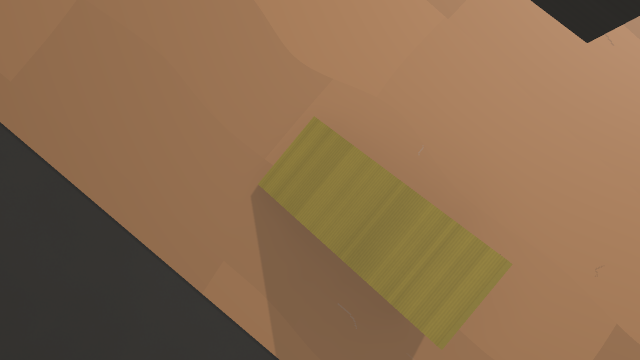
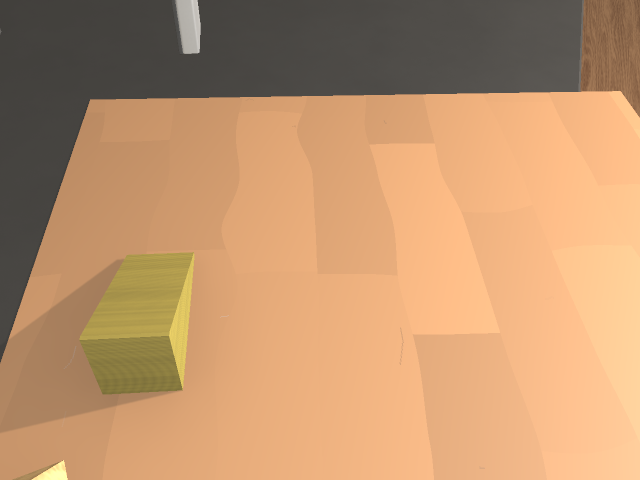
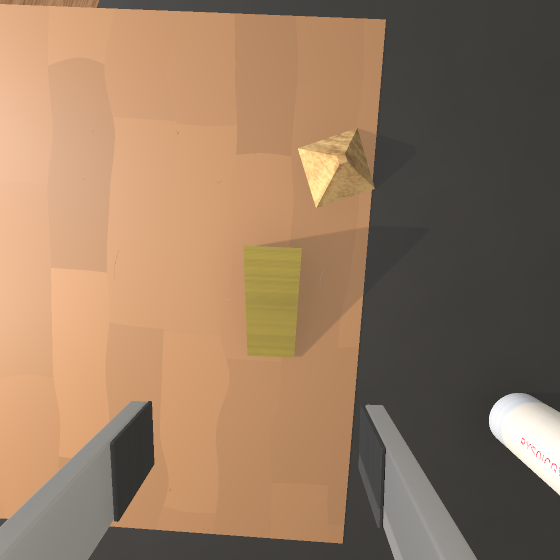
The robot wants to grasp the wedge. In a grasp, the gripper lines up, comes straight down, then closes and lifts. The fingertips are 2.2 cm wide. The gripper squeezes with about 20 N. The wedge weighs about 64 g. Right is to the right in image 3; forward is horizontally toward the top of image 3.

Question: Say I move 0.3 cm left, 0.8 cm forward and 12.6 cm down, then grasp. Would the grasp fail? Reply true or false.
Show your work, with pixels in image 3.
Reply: Open fingertips: (223, 319) and (314, 320)
Their height above the table: 1.5 cm
Way in: clear.
The fingers overlap it by 0.8 cm from their tips.
Width at the pads: 3.6 cm
Once gripped, the pads press on it about 5° from head-on.
Weight: about 64 g
Center of mass: (272, 289), 2.0 cm horizontally from the middle of where it's gripped
The pads can hold that.
Answer: false

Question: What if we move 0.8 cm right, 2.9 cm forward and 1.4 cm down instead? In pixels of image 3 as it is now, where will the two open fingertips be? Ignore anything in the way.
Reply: (190, 333) and (376, 335)

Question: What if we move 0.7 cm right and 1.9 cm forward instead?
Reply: (173, 376) and (384, 379)

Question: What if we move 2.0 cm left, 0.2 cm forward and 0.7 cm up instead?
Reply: (76, 438) and (296, 442)

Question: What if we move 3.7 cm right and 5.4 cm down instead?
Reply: (274, 369) and (409, 370)
